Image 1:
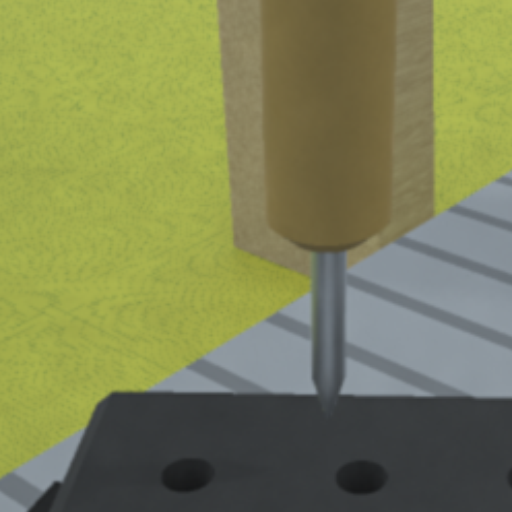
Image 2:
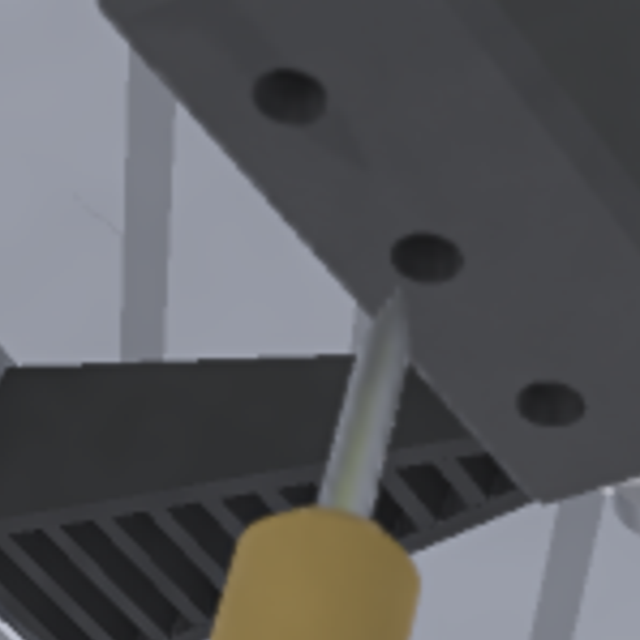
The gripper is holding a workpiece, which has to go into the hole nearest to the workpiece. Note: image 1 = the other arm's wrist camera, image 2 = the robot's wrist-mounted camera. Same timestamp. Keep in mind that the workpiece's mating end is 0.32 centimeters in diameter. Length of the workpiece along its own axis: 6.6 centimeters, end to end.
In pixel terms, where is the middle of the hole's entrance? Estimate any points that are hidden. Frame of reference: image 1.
[361, 477]
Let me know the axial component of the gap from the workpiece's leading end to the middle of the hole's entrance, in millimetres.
6.2 mm
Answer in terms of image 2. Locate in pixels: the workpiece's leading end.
[399, 289]
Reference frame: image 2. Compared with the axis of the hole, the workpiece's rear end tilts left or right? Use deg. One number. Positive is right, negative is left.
-3
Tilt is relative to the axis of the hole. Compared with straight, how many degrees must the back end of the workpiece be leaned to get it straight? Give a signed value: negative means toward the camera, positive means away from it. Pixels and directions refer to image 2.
-3°
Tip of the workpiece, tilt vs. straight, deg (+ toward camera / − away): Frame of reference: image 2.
3°
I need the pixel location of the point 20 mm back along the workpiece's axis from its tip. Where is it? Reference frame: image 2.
[337, 537]
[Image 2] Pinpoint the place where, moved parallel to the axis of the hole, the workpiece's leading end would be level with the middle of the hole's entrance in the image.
[411, 223]
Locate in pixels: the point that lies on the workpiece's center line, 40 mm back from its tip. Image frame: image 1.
[328, 25]
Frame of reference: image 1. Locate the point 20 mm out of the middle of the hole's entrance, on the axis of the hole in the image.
[365, 293]
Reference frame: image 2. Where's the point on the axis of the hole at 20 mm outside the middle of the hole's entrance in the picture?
[388, 487]
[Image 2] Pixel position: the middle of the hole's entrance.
[426, 258]
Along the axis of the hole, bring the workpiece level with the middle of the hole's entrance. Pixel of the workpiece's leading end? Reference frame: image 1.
[327, 470]
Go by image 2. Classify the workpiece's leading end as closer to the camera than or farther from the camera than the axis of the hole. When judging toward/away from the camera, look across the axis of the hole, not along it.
Closer
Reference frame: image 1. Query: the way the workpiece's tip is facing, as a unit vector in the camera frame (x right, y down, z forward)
[-0.05, 0.92, 0.39]
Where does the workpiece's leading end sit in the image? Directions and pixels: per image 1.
[328, 416]
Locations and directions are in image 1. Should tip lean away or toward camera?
toward
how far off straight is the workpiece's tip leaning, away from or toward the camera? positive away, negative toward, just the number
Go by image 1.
+4°
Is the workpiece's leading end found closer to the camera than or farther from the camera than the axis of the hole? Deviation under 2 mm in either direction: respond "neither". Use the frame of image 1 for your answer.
neither
